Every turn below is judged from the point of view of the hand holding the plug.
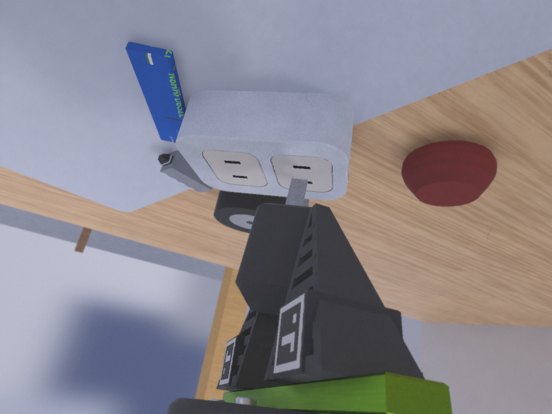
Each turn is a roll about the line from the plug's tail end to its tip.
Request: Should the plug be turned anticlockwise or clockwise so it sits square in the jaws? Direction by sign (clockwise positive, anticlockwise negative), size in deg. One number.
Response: 28
